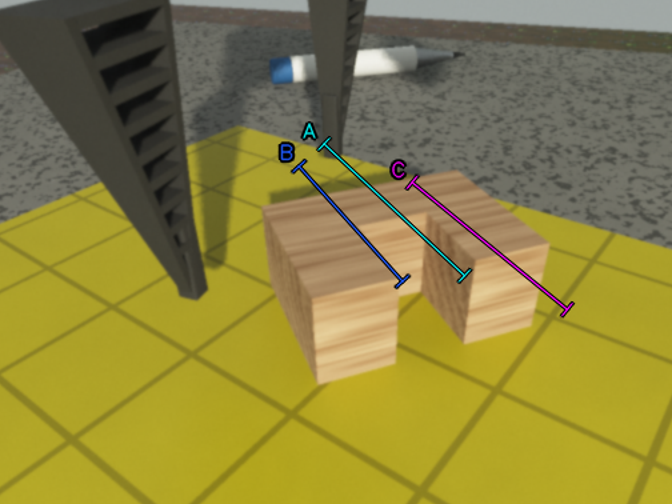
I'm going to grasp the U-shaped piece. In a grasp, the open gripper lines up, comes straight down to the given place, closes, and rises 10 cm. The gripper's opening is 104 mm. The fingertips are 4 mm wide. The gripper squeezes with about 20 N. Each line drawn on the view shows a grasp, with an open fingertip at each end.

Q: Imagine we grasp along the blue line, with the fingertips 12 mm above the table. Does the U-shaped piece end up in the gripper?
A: Yes
